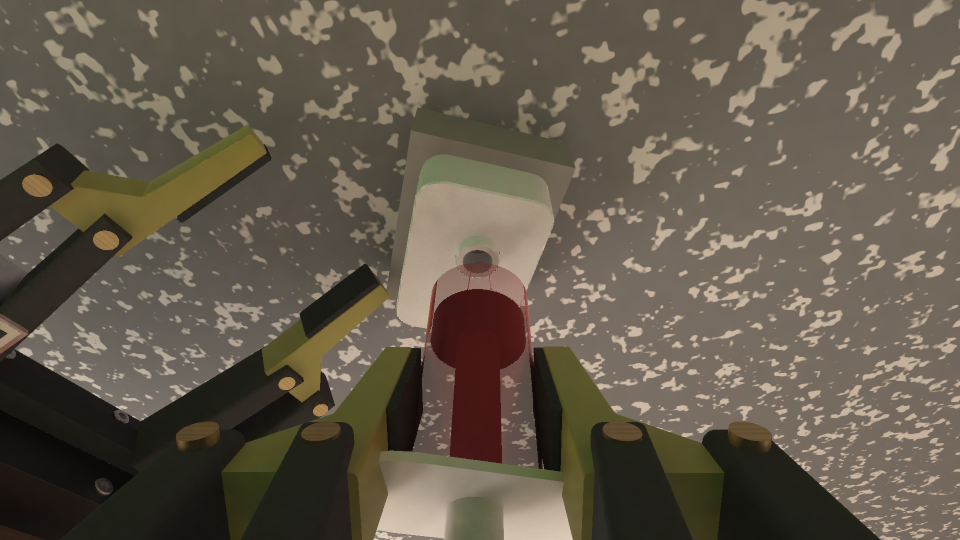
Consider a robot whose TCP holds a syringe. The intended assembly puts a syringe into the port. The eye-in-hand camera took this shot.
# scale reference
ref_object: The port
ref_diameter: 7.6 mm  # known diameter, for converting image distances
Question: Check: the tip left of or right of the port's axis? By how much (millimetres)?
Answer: 0.6 mm right

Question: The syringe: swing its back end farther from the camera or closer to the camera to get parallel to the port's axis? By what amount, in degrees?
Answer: 0.0°

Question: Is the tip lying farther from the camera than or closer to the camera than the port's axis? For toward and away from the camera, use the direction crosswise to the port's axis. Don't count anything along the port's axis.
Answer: farther

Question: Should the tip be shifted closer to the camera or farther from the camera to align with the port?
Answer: closer
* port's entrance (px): (477, 262)
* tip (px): (479, 268)
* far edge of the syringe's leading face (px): (479, 275)
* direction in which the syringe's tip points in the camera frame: [0.02, -0.65, 0.76]
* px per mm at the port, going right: 4.0
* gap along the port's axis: 1.3 mm
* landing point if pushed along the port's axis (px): (479, 265)
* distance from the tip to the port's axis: 1.3 mm
